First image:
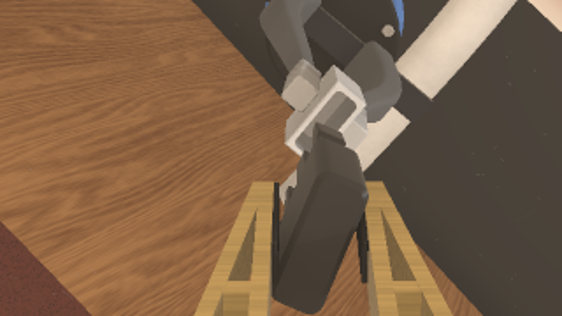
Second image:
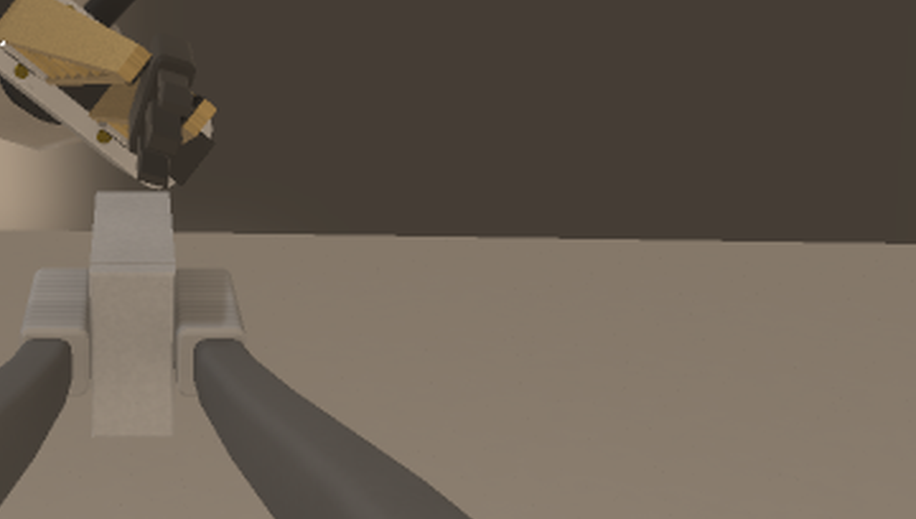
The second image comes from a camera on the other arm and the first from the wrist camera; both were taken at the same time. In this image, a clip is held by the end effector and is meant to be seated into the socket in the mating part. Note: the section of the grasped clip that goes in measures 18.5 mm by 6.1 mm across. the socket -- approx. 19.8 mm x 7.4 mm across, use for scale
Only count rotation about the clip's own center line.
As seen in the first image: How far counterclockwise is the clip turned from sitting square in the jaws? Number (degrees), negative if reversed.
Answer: -23
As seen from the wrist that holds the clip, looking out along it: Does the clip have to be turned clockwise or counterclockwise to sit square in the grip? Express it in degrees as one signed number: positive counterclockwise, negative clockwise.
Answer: +23
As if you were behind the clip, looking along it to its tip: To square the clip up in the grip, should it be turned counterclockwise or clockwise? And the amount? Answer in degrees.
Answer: counterclockwise, 23 degrees
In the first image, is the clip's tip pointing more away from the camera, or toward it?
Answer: away
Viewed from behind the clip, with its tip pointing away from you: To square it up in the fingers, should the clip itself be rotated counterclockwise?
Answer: yes
